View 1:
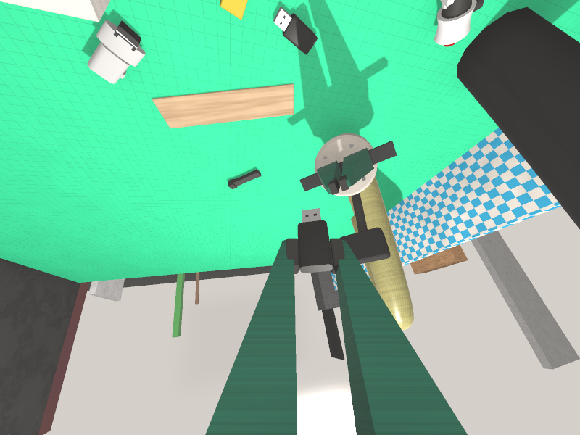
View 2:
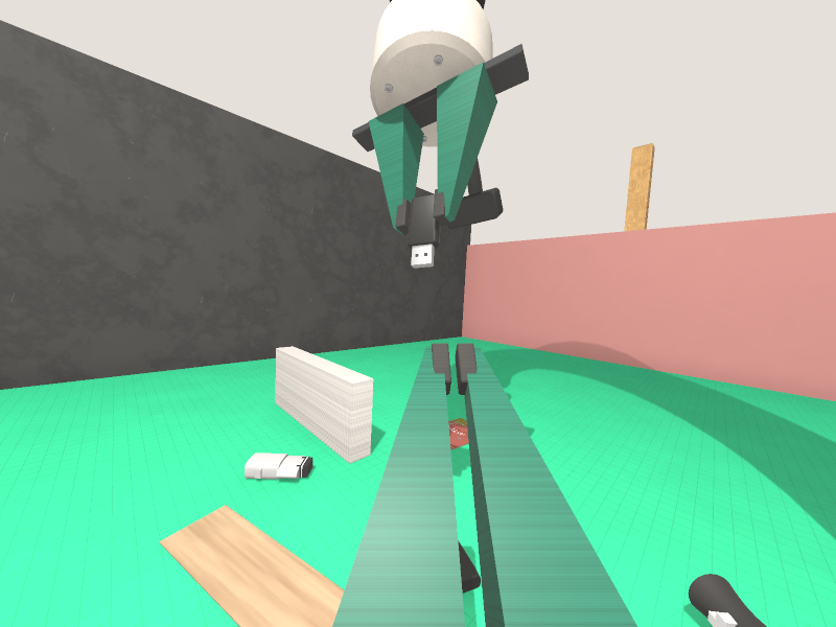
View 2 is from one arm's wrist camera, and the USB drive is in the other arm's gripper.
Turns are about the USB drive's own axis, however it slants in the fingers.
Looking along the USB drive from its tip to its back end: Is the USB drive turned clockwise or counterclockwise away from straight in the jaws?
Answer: Clockwise

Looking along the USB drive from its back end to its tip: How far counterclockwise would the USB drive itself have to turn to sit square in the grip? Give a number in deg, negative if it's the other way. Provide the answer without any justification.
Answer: -11

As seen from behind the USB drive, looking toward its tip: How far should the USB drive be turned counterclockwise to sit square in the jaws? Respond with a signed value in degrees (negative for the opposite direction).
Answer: -11
